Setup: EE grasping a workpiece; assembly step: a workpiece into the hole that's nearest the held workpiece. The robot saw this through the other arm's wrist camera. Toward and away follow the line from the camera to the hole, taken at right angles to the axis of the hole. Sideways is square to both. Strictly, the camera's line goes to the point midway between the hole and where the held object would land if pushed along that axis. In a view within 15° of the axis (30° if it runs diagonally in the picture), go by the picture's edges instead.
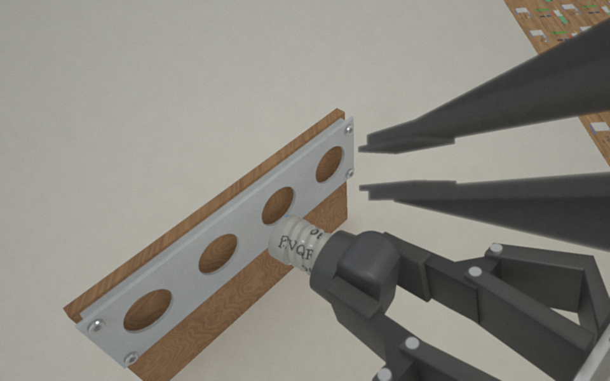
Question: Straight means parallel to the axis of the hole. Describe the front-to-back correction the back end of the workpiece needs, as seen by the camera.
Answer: Leaning toward the camera
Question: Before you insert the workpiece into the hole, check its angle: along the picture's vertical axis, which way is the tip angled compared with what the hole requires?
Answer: Down
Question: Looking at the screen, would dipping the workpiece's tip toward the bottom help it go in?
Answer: No
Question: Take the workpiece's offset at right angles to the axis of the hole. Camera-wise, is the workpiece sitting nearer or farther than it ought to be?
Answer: nearer
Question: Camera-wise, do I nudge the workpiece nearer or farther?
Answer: farther
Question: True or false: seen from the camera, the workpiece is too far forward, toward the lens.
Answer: True
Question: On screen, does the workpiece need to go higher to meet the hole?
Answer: Yes
